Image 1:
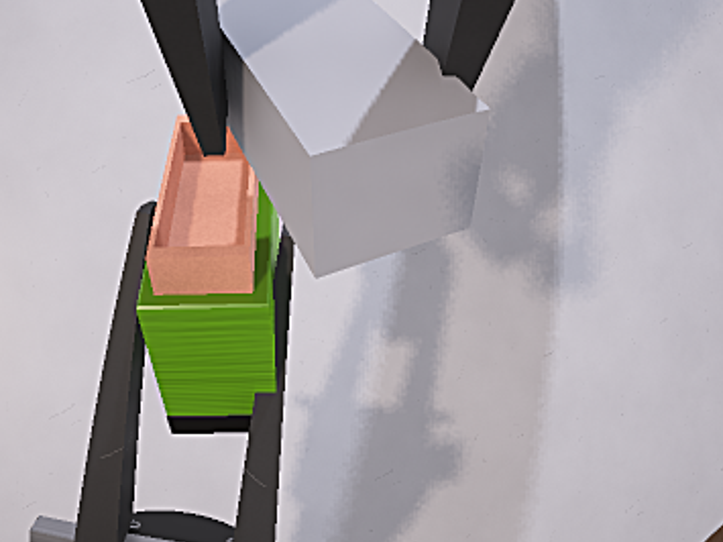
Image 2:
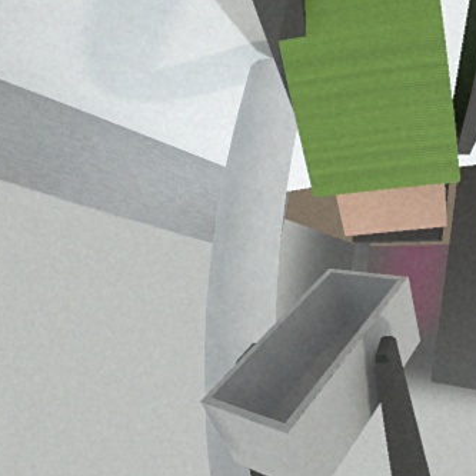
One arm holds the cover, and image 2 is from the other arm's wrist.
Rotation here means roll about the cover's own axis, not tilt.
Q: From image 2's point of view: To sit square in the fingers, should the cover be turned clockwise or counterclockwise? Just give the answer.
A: Counterclockwise
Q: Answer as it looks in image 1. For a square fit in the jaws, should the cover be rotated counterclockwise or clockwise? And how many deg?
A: Clockwise, 22 degrees
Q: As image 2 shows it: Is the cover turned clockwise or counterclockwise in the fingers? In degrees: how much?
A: Clockwise, 22 degrees
